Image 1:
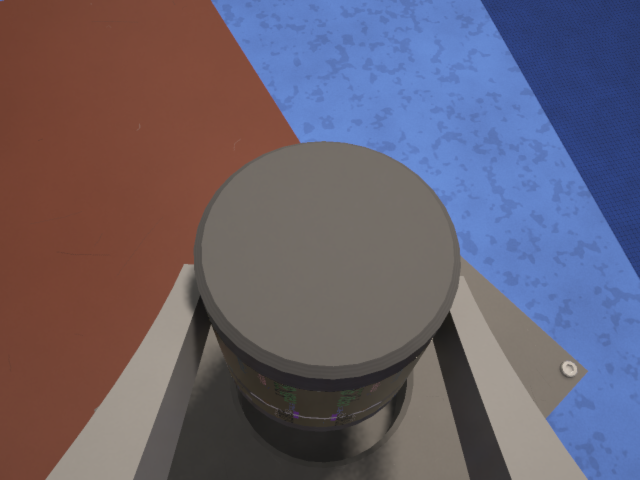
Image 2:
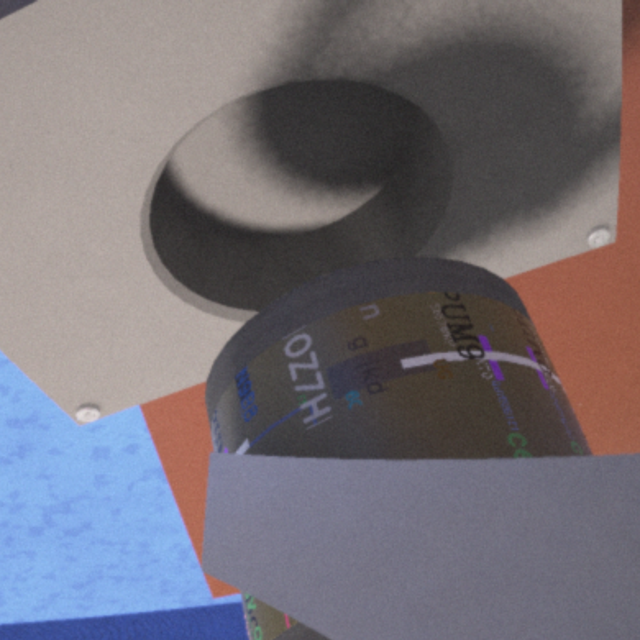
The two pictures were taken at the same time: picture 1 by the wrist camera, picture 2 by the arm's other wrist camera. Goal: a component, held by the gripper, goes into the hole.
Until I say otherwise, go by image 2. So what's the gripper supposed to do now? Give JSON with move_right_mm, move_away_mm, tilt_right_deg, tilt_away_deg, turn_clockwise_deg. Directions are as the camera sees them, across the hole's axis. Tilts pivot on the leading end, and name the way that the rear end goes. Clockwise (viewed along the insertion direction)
{"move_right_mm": -1.8, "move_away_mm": -1.6, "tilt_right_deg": 0, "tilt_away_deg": 0, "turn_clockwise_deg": 0}
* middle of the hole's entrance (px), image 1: (321, 369)
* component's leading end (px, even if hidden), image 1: (318, 334)
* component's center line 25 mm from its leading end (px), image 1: (322, 303)
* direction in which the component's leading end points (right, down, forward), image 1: [-0.04, 0.48, 0.88]
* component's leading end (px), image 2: (368, 366)
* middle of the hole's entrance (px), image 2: (308, 216)
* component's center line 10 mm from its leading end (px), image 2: (383, 413)
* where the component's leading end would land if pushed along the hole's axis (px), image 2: (318, 218)
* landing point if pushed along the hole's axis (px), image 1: (315, 368)
